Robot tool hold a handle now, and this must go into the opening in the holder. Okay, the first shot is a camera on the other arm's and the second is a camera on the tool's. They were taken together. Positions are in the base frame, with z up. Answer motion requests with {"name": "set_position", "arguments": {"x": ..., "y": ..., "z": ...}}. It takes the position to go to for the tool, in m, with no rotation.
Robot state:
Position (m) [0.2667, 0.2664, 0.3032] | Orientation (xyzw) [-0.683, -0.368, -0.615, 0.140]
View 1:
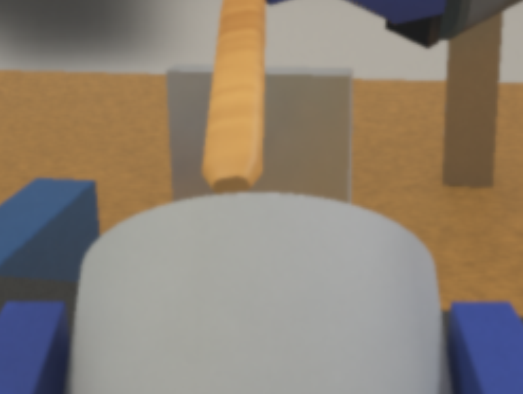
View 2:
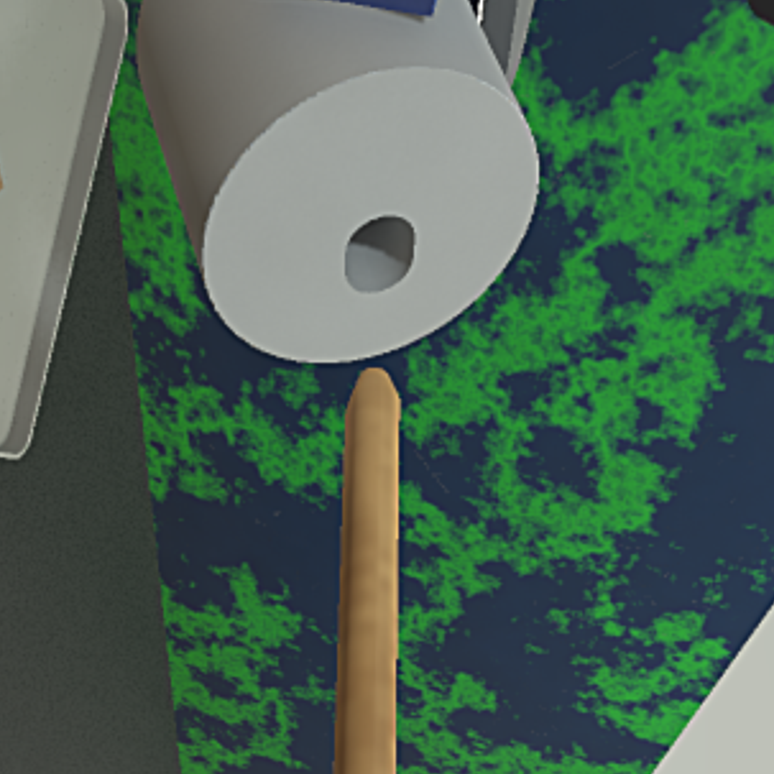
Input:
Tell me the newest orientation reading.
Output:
[-0.683, -0.368, -0.615, 0.140]
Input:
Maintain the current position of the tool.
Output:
{"name": "set_position", "arguments": {"x": 0.2667, "y": 0.2664, "z": 0.3032}}
